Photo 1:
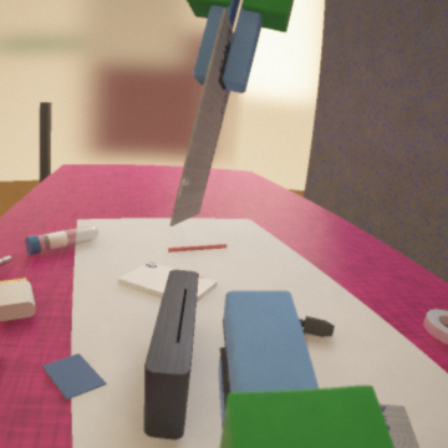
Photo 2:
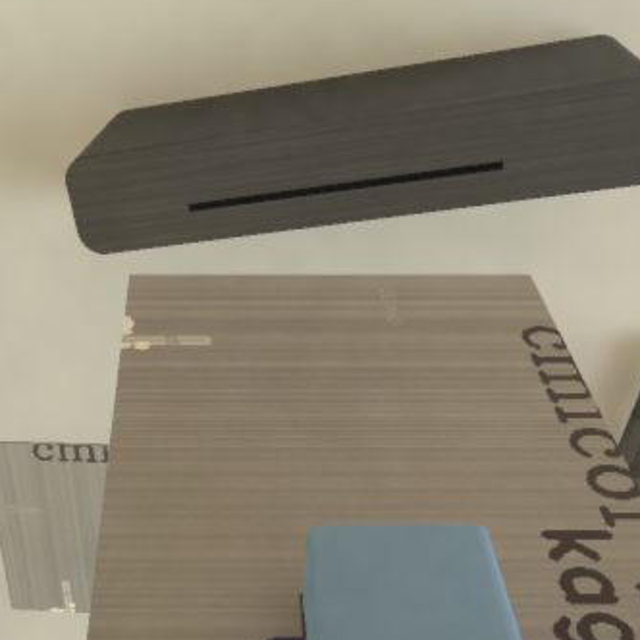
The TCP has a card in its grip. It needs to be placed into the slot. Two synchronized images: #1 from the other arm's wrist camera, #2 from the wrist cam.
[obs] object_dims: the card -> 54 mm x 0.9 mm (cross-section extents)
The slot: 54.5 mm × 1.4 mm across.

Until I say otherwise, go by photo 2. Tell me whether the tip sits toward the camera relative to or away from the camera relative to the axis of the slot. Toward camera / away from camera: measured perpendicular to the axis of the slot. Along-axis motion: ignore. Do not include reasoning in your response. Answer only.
Toward
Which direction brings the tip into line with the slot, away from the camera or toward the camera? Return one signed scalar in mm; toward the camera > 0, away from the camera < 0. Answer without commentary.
-1
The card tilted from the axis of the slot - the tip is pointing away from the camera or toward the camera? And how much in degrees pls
Toward, 7 degrees
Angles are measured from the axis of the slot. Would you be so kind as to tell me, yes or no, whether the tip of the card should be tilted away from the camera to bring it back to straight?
Yes
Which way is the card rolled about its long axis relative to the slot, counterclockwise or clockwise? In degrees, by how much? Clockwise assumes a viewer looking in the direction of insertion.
Clockwise, 11 degrees
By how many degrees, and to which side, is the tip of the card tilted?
8° to the left
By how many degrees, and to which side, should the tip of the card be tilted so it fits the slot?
8° to the right
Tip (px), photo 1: [186, 219]
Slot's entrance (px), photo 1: [182, 312]
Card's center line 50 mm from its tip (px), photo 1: [214, 108]
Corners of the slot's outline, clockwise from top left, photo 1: [184, 289], [187, 289], [179, 342], [176, 341]
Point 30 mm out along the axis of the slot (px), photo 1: [186, 254]
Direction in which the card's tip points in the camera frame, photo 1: [-0.23, 0.92, 0.32]
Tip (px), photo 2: [329, 277]
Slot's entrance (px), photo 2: [341, 187]
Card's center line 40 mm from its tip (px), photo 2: [365, 462]
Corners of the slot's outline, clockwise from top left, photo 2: [192, 203], [497, 161], [498, 170], [194, 211]
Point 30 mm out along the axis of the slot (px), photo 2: [336, 244]
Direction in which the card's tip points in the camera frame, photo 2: [0.00, -0.63, 0.78]
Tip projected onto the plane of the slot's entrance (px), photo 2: [338, 180]
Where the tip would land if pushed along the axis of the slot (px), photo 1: [179, 312]
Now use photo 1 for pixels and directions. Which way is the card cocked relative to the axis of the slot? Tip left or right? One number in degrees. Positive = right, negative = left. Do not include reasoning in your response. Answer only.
-9
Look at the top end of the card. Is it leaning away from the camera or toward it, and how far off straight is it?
Away from the camera, 6 degrees
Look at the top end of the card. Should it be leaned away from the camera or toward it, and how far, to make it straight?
Toward the camera, 6 degrees
